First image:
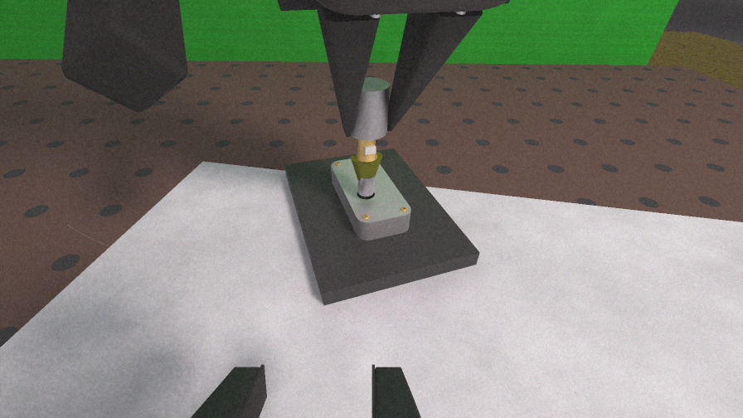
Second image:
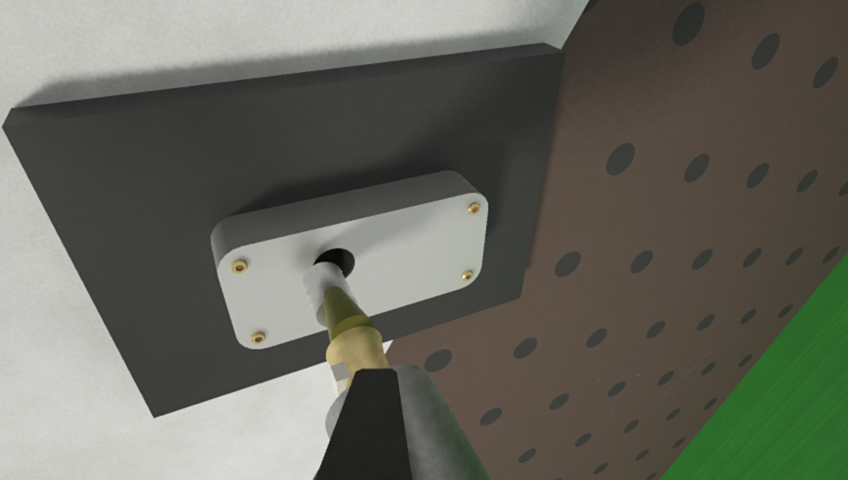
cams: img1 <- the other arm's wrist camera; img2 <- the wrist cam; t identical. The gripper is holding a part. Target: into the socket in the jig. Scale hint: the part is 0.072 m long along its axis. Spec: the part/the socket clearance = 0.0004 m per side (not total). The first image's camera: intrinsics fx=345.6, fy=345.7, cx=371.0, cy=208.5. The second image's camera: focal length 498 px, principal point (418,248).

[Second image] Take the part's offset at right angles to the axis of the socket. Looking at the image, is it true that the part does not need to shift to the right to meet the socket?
No

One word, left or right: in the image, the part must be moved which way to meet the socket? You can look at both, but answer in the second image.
right

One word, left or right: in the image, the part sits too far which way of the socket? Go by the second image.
left

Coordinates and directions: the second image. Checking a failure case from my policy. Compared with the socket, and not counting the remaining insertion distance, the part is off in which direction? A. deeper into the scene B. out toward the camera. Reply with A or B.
B
